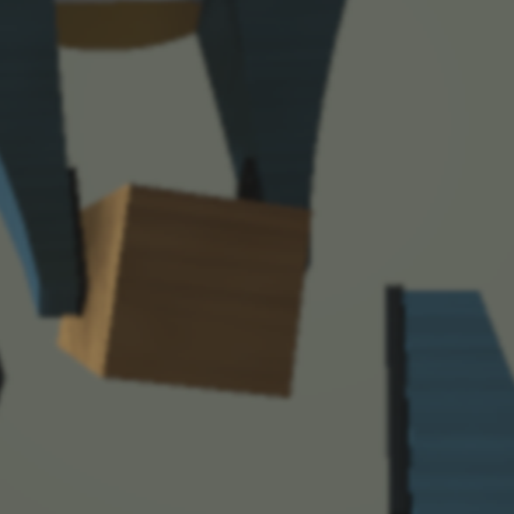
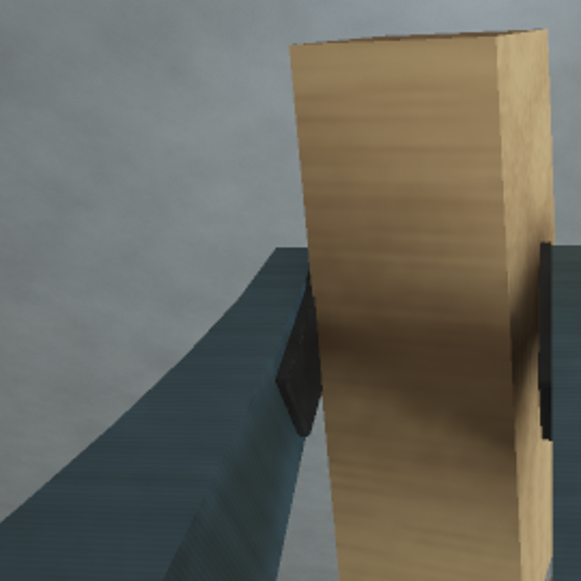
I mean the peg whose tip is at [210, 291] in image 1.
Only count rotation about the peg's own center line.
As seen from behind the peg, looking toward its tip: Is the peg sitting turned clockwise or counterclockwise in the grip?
counterclockwise
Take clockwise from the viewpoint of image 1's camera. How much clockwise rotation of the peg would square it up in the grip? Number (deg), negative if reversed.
-12
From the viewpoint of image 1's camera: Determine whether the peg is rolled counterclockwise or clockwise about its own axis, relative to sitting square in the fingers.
clockwise
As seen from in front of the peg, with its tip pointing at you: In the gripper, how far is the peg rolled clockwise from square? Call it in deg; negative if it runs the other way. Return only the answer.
12
